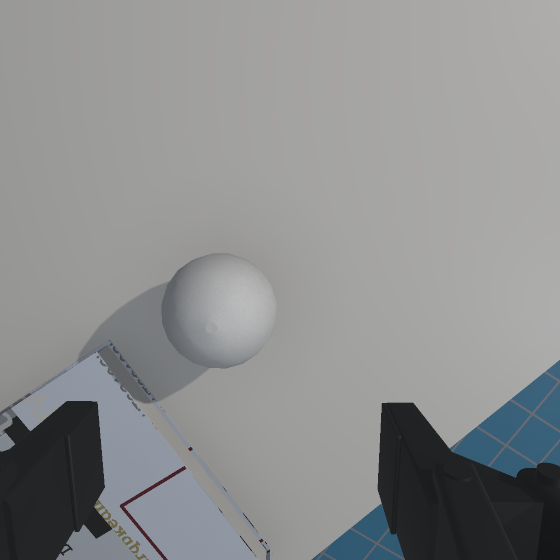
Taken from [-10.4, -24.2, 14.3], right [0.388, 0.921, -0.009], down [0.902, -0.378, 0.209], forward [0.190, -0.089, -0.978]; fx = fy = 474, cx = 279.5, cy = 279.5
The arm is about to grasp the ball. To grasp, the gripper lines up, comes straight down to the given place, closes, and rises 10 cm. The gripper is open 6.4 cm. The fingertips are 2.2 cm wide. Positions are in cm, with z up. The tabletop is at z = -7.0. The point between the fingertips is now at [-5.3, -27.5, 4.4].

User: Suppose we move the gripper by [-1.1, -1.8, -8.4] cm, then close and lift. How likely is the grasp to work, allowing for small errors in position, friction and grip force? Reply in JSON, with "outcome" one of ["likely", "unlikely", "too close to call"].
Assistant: {"outcome": "too close to call"}
